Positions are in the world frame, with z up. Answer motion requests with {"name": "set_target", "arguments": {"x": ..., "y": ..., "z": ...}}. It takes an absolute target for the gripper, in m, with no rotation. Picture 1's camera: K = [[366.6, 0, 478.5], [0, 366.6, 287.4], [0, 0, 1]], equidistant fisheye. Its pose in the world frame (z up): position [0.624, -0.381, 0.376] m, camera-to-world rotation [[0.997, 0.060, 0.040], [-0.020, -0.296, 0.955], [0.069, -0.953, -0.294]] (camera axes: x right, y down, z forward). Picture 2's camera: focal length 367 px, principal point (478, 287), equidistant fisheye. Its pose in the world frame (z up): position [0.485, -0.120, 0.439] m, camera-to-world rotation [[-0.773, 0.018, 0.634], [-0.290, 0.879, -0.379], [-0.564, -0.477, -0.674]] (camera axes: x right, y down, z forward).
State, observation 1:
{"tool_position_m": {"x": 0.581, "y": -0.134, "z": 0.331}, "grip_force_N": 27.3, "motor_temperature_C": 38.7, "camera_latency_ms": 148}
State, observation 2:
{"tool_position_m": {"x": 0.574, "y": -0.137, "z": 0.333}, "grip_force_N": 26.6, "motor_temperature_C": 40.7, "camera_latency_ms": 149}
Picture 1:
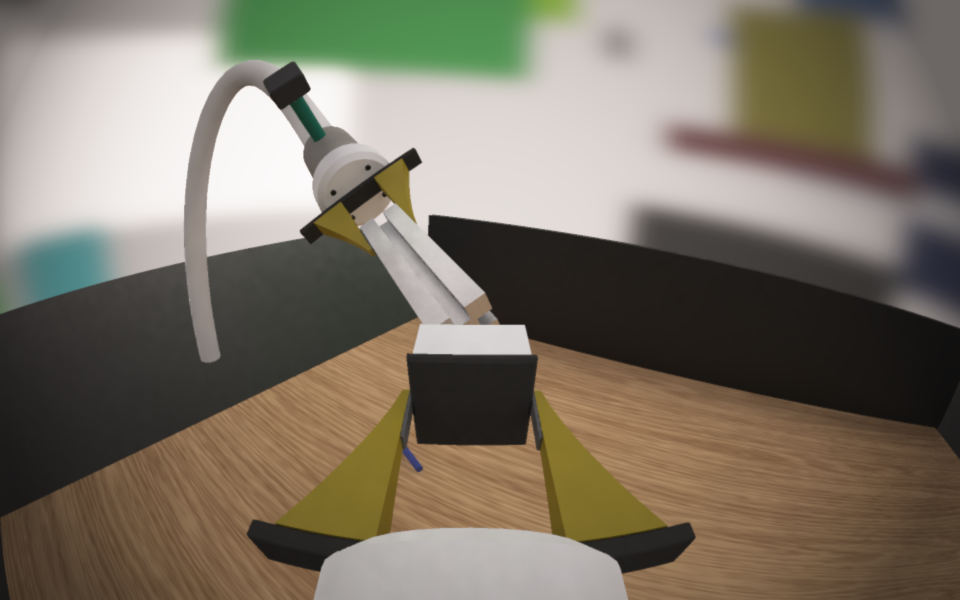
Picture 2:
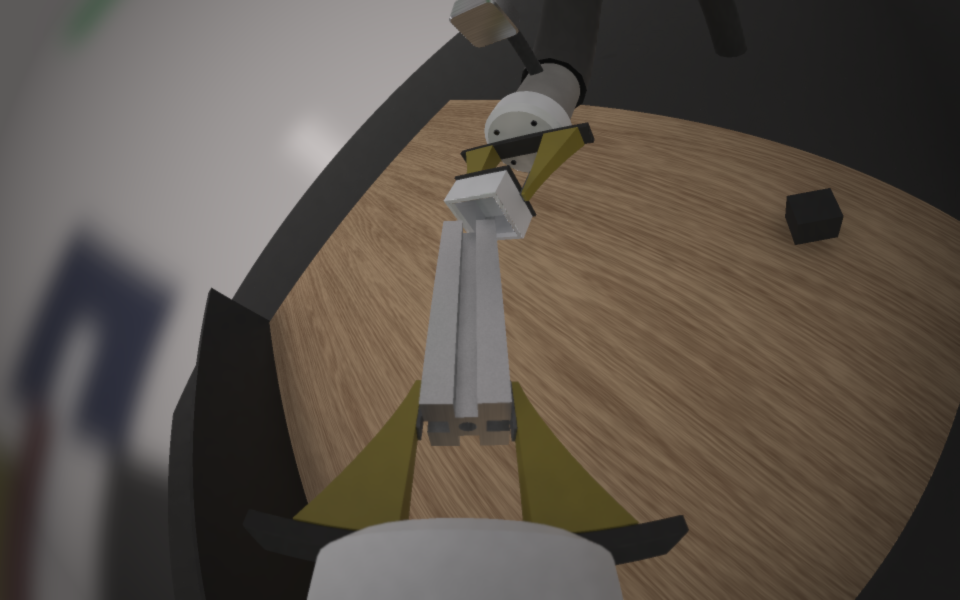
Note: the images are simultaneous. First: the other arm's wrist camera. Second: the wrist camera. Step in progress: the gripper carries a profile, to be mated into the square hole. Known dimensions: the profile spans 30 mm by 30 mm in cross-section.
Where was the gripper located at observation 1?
{"x": 0.581, "y": -0.134, "z": 0.331}

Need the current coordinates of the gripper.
{"x": 0.574, "y": -0.137, "z": 0.333}

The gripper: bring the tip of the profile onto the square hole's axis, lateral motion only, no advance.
{"name": "set_target", "arguments": {"x": 0.576, "y": -0.137, "z": 0.330}}
